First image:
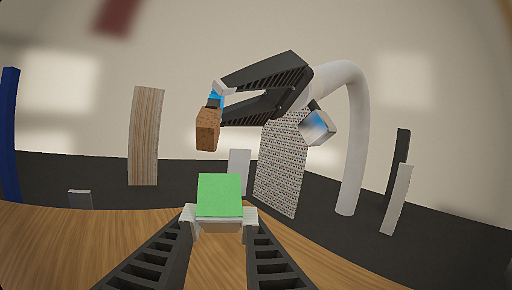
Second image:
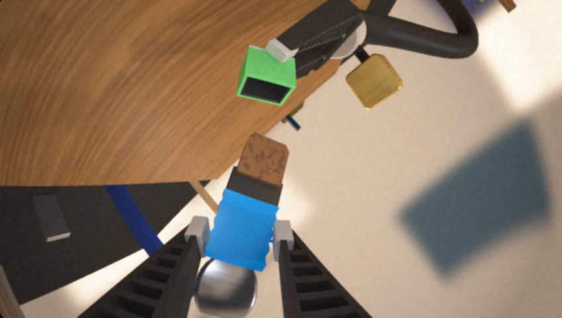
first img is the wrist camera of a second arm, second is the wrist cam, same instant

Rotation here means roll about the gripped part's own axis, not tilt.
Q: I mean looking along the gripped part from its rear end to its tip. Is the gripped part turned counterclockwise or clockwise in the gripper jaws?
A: Clockwise
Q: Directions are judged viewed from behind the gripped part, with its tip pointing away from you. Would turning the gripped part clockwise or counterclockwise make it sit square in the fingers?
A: Counterclockwise
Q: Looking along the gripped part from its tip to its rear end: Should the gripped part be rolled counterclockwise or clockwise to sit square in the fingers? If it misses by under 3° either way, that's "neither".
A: Clockwise
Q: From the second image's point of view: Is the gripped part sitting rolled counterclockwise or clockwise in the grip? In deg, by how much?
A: Clockwise, 16°
